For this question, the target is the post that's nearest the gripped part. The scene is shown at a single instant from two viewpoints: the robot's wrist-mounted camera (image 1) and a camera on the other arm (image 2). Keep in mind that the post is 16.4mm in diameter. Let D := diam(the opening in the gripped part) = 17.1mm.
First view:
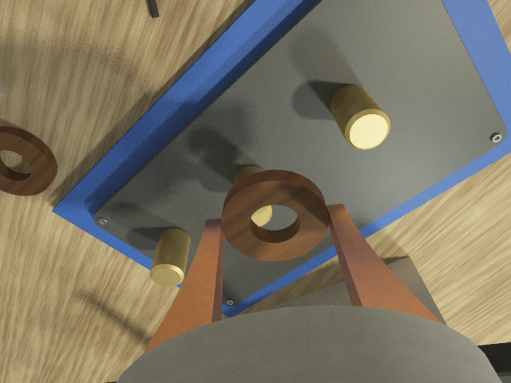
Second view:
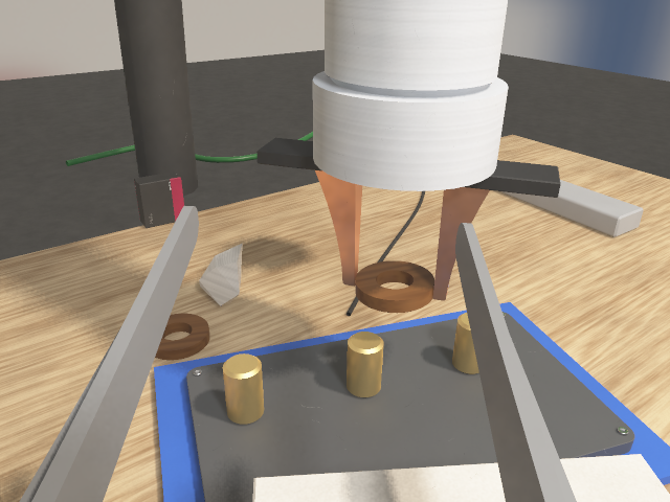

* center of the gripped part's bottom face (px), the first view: (274,212)
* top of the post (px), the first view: (252,215)
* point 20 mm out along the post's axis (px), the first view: (254,249)
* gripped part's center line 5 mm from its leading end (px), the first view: (274,221)
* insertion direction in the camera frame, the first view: [-0.03, -0.58, 0.81]
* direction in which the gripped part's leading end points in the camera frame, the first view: [0.01, -0.59, 0.80]
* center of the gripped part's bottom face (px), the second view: (394,291)
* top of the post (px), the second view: (365,340)
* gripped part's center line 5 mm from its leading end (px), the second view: (394,282)
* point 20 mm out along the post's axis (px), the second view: (367,302)
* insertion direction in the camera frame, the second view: [-0.01, 0.89, 0.46]
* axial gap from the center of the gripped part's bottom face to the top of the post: 1.84 cm
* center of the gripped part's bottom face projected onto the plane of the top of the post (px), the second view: (392,324)
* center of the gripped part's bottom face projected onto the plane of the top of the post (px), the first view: (270,182)
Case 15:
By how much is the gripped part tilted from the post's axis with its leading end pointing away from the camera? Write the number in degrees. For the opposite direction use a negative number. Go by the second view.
-0.1
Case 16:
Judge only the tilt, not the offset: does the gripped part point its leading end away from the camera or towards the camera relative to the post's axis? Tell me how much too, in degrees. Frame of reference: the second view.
0.1° towards
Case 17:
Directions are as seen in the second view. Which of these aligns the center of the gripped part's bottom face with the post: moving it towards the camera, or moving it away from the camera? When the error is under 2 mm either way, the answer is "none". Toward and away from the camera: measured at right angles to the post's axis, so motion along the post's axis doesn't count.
towards
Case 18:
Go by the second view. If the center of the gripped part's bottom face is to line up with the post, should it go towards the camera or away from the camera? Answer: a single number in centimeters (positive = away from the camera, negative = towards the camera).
-1.35
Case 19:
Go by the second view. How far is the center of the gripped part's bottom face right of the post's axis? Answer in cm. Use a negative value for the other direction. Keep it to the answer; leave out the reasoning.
+1.17
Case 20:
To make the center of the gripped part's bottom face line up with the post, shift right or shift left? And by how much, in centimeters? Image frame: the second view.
1.17 cm left
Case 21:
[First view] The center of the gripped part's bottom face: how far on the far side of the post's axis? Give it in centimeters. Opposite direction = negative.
-1.59
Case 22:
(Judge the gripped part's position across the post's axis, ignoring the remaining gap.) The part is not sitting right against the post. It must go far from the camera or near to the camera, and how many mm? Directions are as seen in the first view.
Far from the camera, by 15.9 mm.
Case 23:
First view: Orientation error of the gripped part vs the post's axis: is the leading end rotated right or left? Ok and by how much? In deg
2.8° right
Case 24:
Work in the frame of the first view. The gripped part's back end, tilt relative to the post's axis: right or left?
left
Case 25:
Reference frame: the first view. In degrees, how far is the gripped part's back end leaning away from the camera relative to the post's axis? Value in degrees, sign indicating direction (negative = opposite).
+0.6
